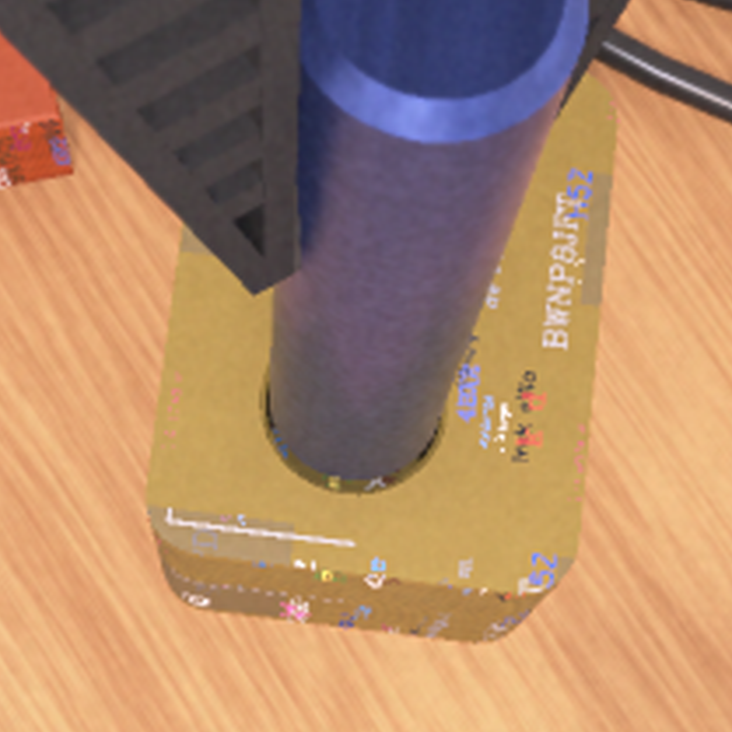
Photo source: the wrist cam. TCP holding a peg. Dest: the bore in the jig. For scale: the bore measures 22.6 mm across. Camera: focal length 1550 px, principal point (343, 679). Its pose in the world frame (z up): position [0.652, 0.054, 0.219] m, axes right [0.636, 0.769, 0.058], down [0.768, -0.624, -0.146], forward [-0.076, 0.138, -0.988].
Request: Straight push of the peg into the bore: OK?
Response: Yes. It's lined up and straight, so guide it straight in.

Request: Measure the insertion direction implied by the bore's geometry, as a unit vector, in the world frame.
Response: [0.00, 0.00, -1.00]

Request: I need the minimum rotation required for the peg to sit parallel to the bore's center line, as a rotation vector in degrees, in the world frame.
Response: [0, 0, 0]

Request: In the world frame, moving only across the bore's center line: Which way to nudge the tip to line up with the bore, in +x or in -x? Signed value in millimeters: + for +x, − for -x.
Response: 0.0

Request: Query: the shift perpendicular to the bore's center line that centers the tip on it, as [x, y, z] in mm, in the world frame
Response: [0.0, 0.0, 0.0]
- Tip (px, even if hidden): (354, 401)
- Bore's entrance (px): (354, 402)
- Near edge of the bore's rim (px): (337, 486)
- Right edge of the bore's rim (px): (440, 420)
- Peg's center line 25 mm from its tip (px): (369, 328)
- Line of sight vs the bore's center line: 19°
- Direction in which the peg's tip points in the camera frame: [-0.06, 0.15, 0.99]
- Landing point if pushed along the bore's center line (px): (354, 402)
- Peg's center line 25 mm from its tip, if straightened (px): (369, 328)
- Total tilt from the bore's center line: 0°
